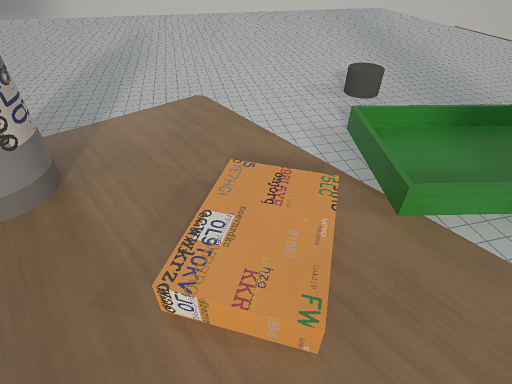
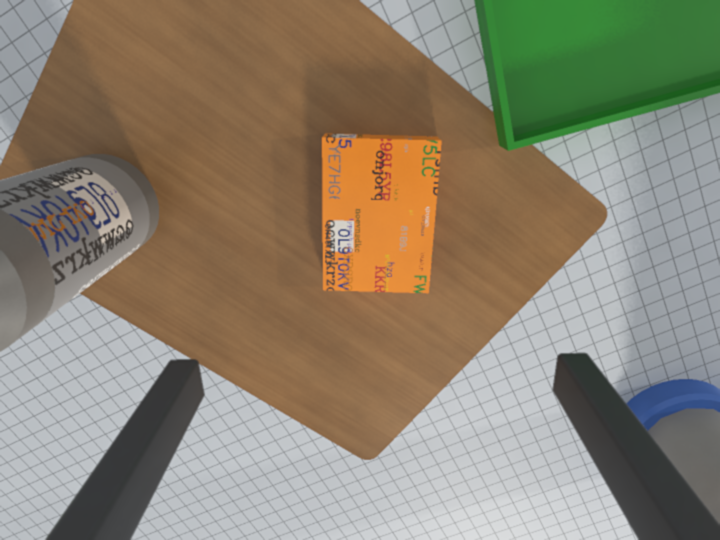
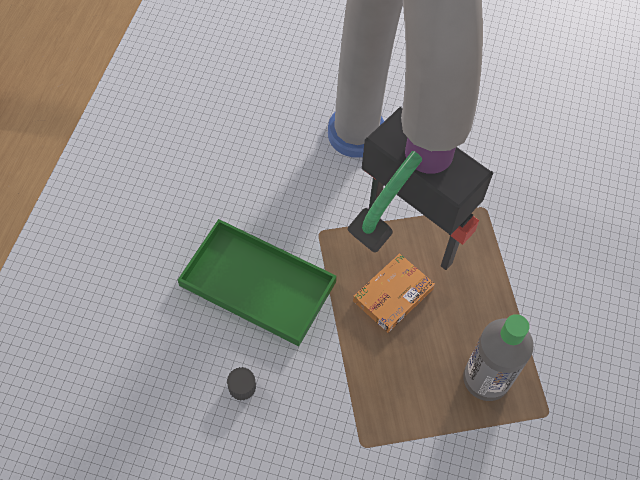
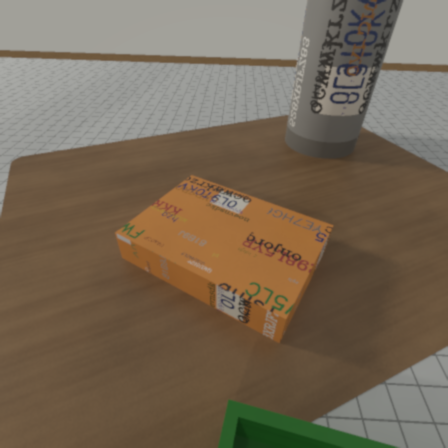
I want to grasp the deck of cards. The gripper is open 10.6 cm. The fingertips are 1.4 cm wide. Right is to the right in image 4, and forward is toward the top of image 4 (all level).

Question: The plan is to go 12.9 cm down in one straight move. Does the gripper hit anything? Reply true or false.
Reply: false
